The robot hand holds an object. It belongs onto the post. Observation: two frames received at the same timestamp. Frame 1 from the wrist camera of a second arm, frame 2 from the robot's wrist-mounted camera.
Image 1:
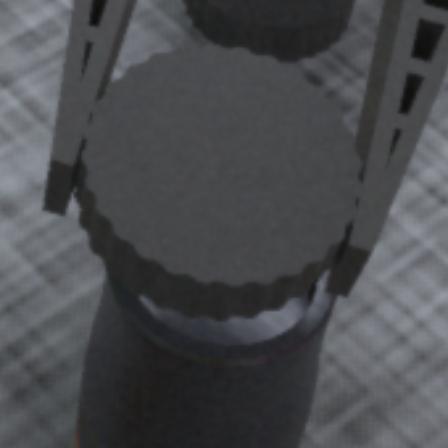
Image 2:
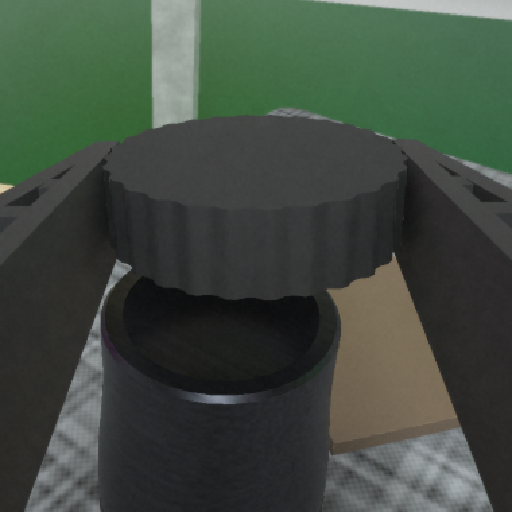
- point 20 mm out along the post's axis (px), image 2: [227, 213]
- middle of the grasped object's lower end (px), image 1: [209, 199]
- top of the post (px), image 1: [223, 264]

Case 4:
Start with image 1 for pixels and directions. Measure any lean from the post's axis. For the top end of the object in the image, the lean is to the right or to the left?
right

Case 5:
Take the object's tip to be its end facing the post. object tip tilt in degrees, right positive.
-4
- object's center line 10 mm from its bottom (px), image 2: [255, 170]
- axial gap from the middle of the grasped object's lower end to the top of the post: 17.8 mm
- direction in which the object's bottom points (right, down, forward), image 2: [0.01, 0.93, 0.36]
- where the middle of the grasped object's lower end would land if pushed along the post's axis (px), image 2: [248, 309]
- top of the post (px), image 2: [222, 308]

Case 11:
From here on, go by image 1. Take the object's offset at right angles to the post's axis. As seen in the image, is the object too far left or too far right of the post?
Too far left

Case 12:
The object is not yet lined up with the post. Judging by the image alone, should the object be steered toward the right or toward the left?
Toward the right

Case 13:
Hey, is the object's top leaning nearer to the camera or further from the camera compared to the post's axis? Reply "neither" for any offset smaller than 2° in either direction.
nearer

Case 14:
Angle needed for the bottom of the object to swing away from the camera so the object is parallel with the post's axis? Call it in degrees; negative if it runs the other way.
-7
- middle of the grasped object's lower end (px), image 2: [255, 225]
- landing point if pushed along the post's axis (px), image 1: [197, 259]
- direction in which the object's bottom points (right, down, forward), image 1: [-0.10, 0.48, 0.87]
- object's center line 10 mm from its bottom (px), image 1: [220, 169]
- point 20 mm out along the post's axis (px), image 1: [238, 197]

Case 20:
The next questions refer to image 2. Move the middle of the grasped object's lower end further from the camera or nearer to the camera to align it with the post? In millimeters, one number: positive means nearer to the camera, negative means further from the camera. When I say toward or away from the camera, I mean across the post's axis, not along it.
0.2
